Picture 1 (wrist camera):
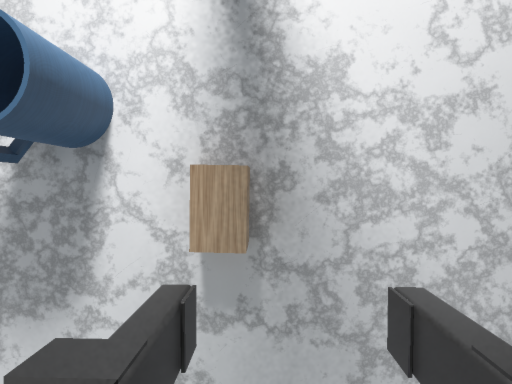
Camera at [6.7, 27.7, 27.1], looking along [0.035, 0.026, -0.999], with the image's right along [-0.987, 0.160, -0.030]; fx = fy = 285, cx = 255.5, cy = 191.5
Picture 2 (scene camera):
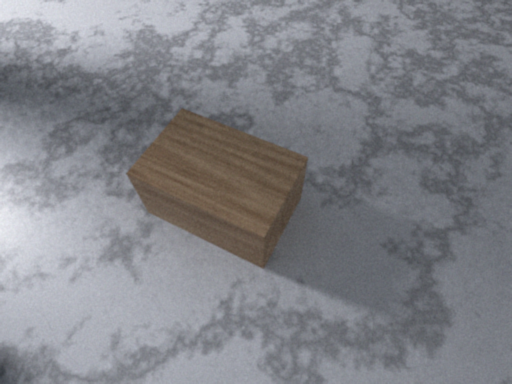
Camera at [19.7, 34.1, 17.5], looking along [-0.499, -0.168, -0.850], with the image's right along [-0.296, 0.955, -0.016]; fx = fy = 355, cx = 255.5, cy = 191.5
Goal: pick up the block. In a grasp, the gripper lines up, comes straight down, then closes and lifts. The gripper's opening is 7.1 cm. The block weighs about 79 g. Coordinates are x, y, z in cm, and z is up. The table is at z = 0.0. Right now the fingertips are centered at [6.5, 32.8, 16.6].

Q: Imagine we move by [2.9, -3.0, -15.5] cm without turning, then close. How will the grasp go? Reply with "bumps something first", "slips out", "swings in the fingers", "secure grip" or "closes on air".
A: bumps something first

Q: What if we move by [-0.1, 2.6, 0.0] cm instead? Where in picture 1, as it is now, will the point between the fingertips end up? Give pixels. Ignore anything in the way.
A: [303, 382]

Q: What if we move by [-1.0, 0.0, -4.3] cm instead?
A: [301, 275]

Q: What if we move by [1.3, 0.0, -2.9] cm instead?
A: [258, 292]
